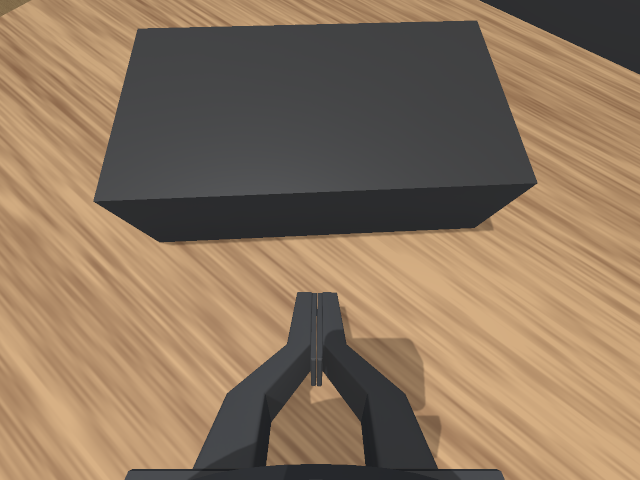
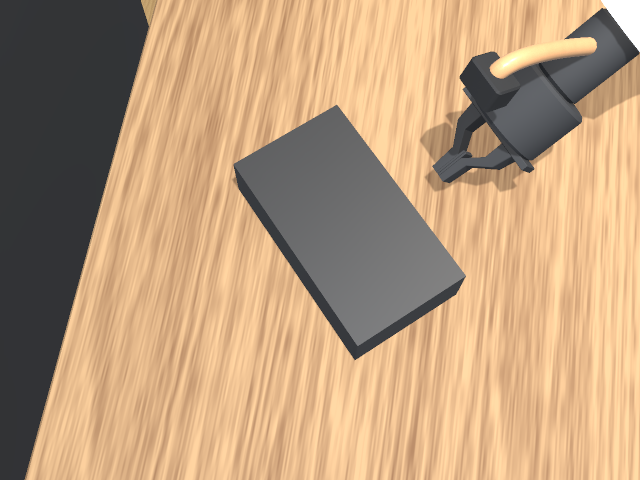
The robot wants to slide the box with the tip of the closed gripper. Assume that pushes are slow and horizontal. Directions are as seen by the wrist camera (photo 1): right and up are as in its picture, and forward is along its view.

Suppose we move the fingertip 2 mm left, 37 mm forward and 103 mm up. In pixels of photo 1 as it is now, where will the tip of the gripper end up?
(314, 111)

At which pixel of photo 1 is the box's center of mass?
(315, 133)

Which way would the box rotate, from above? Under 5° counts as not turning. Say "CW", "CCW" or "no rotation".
no rotation
